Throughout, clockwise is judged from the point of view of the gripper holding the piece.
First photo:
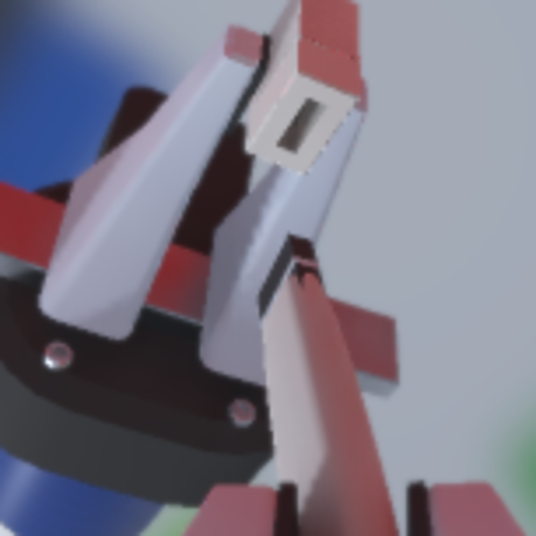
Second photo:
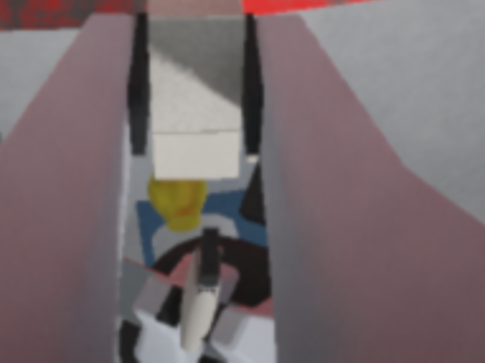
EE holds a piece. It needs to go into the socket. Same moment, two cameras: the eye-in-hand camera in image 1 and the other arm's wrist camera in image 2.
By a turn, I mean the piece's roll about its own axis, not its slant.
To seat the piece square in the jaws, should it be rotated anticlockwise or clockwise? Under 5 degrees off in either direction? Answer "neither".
anticlockwise
